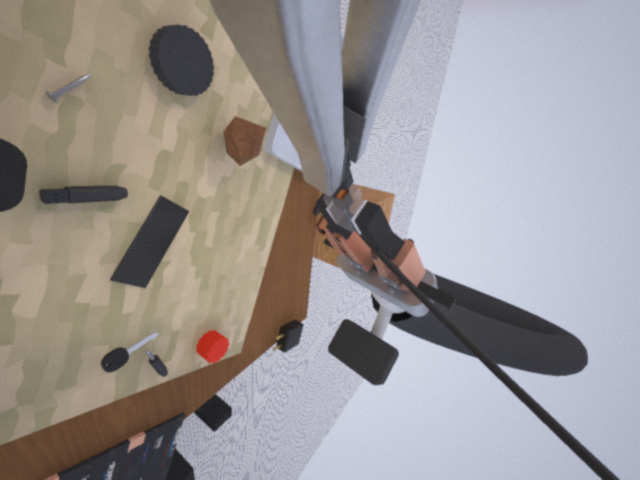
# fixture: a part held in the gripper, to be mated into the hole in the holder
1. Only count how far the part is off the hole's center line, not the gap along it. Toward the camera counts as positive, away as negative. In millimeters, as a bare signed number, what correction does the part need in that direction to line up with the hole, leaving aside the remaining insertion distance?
-3.5

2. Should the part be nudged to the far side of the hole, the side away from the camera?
Yes

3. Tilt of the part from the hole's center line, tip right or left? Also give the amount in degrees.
Can't tell exactly from this view: probably between 17 degrees left and 11 degrees right. I'd look again from closer, or from another side.

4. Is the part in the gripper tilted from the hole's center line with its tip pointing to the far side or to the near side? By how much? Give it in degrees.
Can't tell exactly from this view: somewhere between 8 degrees to the near side and 20 degrees to the far side. A closer look or another angle would help.
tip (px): (344, 183)
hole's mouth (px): (340, 192)
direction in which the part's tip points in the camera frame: [0.28, 0.45, 0.85]
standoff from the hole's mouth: 11.0 mm
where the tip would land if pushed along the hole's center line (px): (348, 195)
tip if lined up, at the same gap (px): (336, 180)
